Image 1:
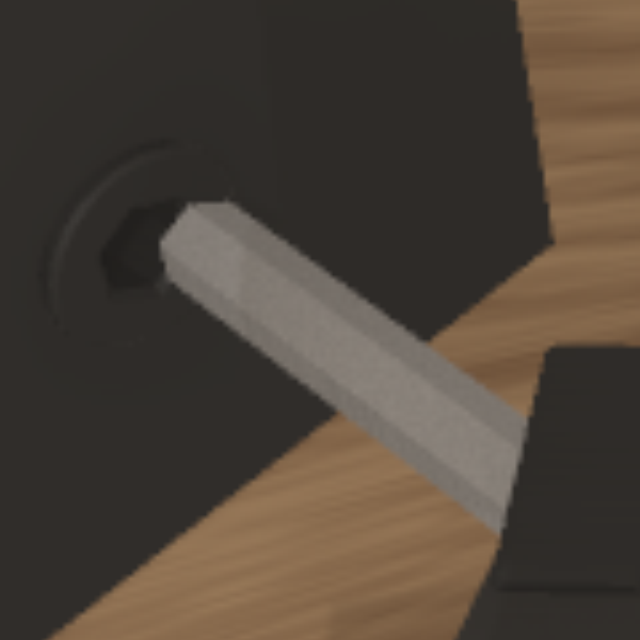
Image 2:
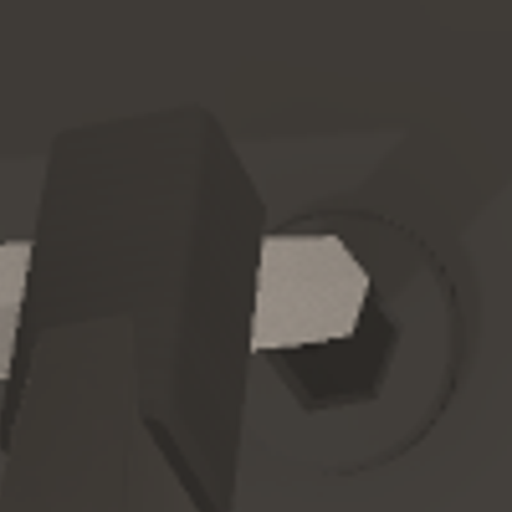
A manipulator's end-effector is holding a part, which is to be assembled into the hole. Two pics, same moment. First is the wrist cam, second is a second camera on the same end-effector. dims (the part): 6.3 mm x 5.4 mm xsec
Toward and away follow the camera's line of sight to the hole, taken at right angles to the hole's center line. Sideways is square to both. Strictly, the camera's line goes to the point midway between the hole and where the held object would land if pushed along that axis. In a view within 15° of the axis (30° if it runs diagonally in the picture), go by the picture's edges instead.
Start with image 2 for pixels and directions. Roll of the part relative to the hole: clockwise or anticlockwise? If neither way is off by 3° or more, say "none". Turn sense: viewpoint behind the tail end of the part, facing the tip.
none

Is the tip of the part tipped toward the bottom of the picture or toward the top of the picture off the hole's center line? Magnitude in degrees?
4° up

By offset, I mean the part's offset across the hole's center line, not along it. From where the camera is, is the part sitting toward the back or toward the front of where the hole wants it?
back

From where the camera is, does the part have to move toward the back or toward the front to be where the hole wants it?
front
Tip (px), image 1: (196, 237)
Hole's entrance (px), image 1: (149, 250)
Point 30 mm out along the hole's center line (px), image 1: (470, 462)
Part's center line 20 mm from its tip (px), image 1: (385, 379)
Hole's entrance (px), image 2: (332, 339)
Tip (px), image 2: (319, 290)
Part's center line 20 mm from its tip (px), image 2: (183, 299)
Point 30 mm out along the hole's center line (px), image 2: (129, 313)
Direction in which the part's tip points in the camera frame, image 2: [0.28, 0.18, 0.94]
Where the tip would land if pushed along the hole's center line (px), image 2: (327, 291)
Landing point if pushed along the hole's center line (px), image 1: (182, 228)

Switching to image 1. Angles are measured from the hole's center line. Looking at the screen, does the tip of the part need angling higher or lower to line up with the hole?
Lower

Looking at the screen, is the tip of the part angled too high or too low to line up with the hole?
Too high
